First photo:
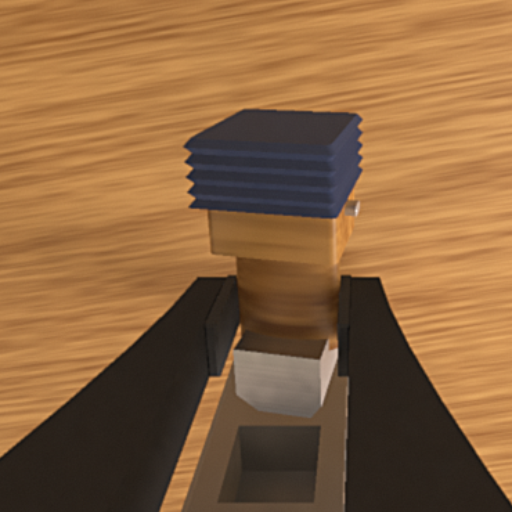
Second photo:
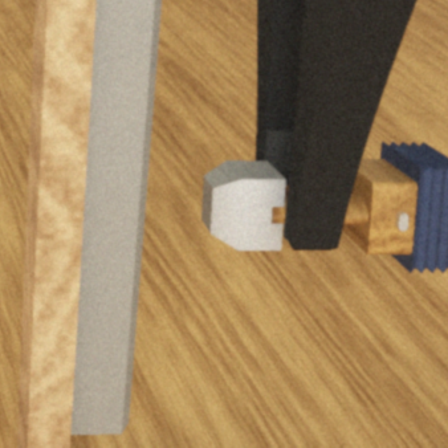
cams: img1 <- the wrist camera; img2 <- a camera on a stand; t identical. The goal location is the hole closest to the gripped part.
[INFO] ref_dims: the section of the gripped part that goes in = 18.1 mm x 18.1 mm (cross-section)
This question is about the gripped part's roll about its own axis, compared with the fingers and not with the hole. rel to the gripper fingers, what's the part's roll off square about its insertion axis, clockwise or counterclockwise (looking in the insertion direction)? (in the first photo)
clockwise
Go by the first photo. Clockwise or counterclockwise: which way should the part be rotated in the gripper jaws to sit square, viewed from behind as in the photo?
Counterclockwise
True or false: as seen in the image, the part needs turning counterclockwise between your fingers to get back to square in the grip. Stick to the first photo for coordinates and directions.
True
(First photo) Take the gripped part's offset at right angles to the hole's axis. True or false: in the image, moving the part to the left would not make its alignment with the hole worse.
True
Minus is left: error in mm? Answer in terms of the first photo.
5 mm
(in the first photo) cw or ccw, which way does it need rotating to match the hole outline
ccw
